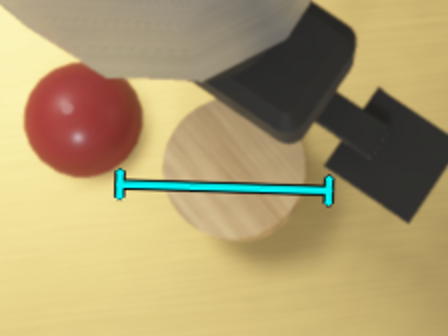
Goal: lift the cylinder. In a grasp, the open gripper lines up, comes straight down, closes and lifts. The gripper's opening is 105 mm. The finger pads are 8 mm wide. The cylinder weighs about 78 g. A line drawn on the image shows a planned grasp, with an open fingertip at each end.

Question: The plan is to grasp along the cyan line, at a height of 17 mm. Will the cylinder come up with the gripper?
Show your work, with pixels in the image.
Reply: Open fingertips: [119, 184] and [328, 190]
Way in: clear.
The fingers overlap it by 18 mm from their tips.
Width at the pads: 67 mm
Once gripped, the pads press on it about 5° from head-on.
Weight: about 78 g
Center of mass: [237, 171], 8 mm horizontally from the middle of where it's gripped
The pads can hold that.
Answer: Yes
